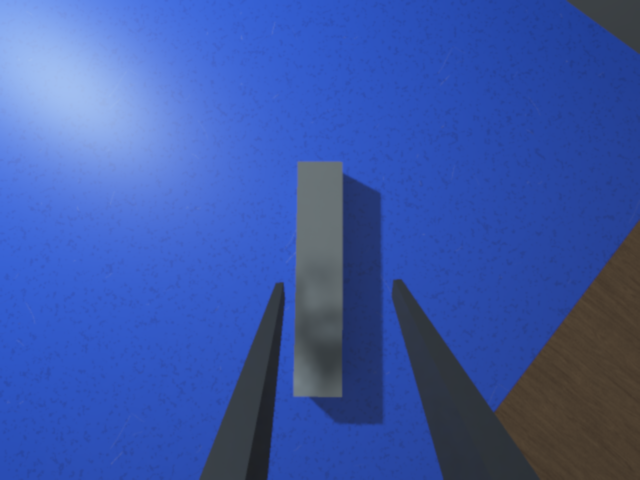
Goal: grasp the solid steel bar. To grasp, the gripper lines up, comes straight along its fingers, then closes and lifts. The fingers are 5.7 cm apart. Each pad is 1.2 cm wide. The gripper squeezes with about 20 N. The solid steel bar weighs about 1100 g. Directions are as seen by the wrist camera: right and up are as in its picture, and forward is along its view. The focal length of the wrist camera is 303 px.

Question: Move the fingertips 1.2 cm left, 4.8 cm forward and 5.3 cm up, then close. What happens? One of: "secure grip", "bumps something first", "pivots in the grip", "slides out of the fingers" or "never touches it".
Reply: never touches it

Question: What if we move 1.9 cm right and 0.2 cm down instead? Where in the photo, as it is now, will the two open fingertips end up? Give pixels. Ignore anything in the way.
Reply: (321, 294) and (428, 291)

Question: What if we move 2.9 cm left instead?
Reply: (229, 290) and (337, 287)

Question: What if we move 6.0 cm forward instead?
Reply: (294, 276) and (372, 274)

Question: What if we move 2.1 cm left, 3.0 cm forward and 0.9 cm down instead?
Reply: (257, 295) and (348, 293)
